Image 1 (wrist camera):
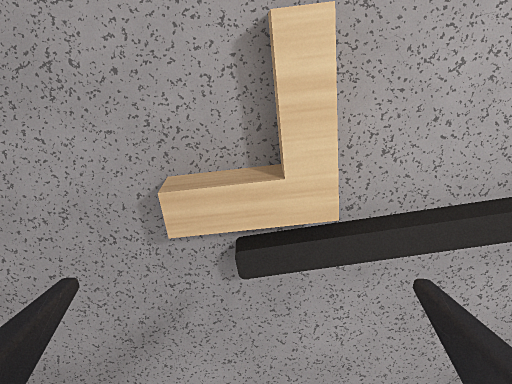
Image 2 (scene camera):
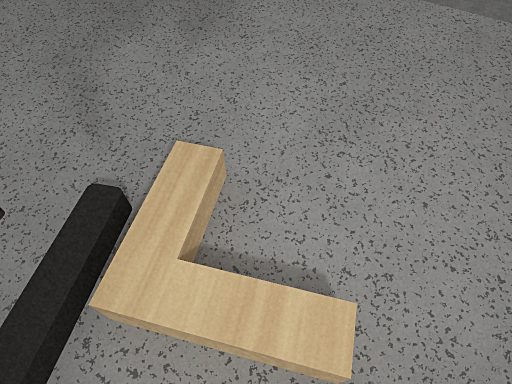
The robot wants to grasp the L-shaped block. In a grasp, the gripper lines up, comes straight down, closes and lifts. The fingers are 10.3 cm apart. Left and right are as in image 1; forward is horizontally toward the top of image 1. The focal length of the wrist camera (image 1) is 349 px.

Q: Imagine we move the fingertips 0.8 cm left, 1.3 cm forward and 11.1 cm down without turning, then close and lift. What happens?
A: A finger hits the L-shaped block on the way in.

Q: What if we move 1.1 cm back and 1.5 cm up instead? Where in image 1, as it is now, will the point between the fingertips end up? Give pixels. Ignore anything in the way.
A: (247, 351)

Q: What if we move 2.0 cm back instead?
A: (248, 332)

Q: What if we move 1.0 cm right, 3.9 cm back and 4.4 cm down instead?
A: (269, 292)

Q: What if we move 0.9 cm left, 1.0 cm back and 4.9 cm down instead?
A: (228, 231)

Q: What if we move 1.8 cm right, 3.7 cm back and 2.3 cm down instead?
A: (292, 320)

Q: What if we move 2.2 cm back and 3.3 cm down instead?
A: (248, 275)

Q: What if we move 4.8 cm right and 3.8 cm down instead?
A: (364, 223)

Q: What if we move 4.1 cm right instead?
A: (379, 282)
